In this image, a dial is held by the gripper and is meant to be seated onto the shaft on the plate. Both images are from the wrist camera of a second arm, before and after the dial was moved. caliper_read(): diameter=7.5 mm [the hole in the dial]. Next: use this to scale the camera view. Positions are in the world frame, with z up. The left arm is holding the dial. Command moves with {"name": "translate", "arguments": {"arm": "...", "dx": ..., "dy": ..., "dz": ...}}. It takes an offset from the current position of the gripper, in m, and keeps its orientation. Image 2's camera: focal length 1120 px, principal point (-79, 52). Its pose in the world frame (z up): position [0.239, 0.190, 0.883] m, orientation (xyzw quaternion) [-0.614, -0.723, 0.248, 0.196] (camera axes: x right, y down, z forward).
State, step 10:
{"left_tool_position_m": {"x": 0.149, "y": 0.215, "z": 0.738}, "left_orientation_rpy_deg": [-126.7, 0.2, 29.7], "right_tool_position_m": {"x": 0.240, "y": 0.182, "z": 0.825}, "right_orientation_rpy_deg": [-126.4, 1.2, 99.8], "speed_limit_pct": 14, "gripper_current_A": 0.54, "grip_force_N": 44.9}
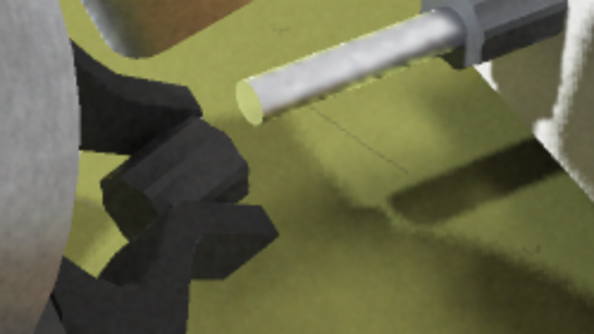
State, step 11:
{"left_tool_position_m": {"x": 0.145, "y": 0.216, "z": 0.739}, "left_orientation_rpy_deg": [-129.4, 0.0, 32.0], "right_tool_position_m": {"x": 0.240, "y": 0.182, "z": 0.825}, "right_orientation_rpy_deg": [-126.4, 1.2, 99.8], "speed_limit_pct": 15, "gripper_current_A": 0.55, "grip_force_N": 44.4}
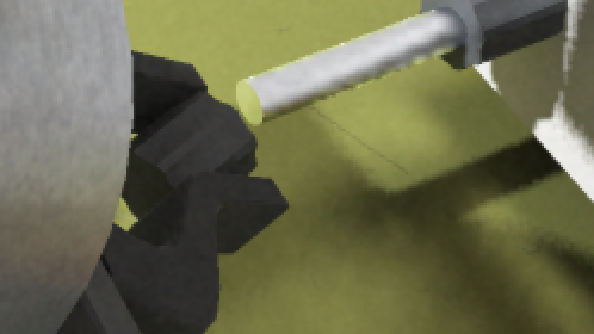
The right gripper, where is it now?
{"x": 0.240, "y": 0.182, "z": 0.825}
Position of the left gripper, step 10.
{"x": 0.149, "y": 0.215, "z": 0.738}
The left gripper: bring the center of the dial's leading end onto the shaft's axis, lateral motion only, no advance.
{"name": "translate", "arguments": {"arm": "left", "dx": -0.003, "dy": -0.002, "dz": -0.001}}
